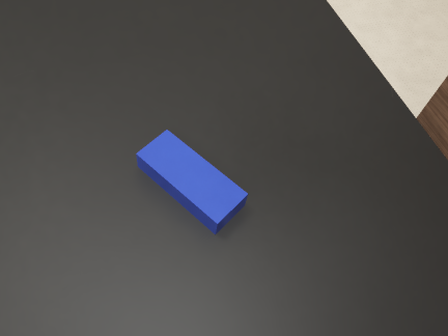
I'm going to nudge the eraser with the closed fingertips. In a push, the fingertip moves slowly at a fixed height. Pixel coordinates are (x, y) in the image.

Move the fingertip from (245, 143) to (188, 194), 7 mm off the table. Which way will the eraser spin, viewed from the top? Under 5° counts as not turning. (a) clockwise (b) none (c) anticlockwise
a
